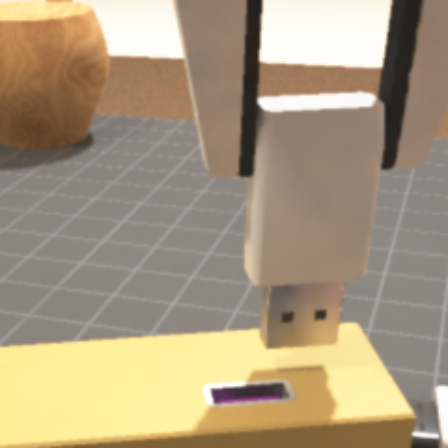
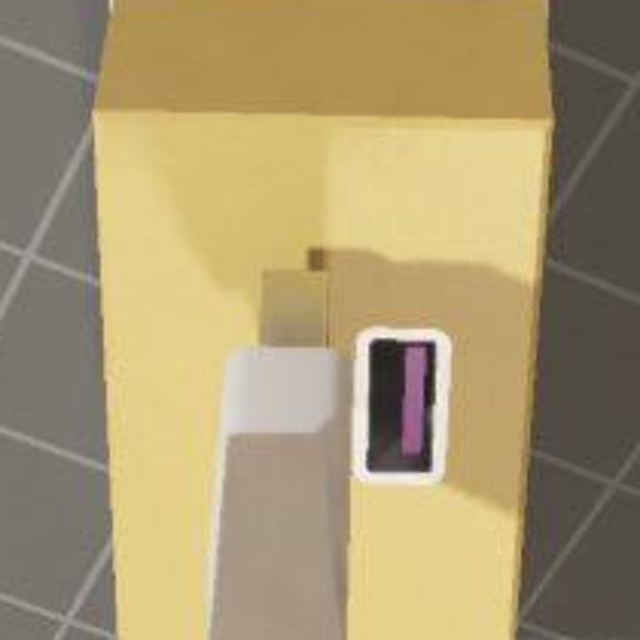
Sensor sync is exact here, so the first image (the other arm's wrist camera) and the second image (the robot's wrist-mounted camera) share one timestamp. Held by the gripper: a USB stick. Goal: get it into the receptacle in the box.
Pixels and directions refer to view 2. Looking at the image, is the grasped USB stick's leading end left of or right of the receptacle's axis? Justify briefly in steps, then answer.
Leading end at (295, 339), receptacle at (401, 407)
Gap along the axis ≈ 4.6 mm
Pushed straight in, it lands at (297, 299)
Its miss has a component of 106.5 px left
Scale that way ≈ 14.22 px/mm
Offset = 106.5 / 14.22 = 7.5 mm
Answer: left
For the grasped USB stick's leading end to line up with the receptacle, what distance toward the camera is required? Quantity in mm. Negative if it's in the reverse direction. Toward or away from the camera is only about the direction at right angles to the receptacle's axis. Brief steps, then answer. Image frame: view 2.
View 2: leading end at (295, 339), receptacle at (401, 407)
View 1: leading end at (297, 341), receptacle at (249, 393)
Let g be the gap along the axis, d the offset away from view 2's camera, and s the offset to the right in view 2
s ≈ -7.5 mm
In view 2 it looks -4.6 mm out along the axis: 0.62 g + 0.78 d + 0.02 s = -4.6
In view 1 it looks 8.9 mm out along the axis: 0.84 g - 0.11 d - 0.53 s = 8.9
Solving: g = 4.6 mm, d = -9.4 mm
Answer: -9.4
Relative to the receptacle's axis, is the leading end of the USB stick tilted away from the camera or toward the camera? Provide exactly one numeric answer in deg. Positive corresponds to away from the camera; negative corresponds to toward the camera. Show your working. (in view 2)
If it were straight, the USB stick would be seen about 37° from end-on
It's seen about 37° from end-on
Its back end leans 37 - 37 = 0°
Answer: 0
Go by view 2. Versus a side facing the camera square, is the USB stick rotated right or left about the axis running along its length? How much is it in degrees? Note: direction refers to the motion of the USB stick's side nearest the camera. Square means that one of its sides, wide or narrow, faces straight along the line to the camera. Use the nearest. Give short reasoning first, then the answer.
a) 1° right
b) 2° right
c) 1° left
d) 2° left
Across its leading end, its midline runs from (262, 338) to (328, 340)
Square to the camera, that would run from (262, 337) to (328, 341)
So it's rolled about 2° left
Answer: d
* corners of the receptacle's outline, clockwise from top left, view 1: (208, 388), (283, 382), (290, 398), (213, 404)
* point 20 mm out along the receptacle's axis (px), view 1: (254, 276)
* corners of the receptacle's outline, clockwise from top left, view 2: (369, 337), (438, 339), (431, 474), (365, 472)
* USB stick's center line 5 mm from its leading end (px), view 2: (293, 384)
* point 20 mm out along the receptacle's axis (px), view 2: (400, 597)
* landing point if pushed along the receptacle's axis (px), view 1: (295, 365)
